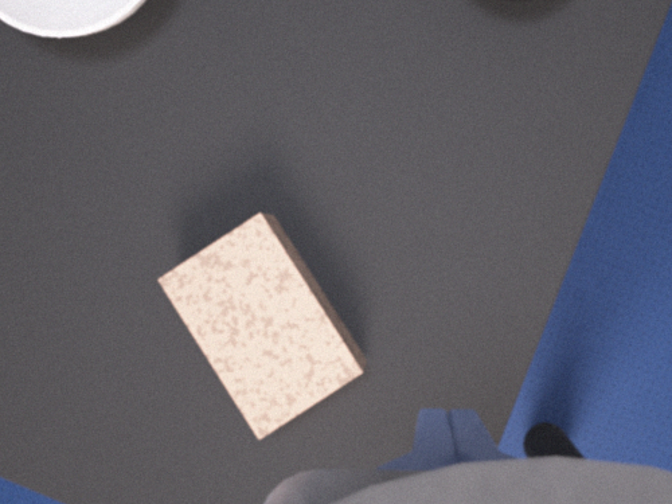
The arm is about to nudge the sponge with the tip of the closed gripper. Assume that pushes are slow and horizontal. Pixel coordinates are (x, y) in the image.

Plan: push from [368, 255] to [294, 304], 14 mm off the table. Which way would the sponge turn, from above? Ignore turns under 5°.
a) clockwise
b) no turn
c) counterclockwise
b
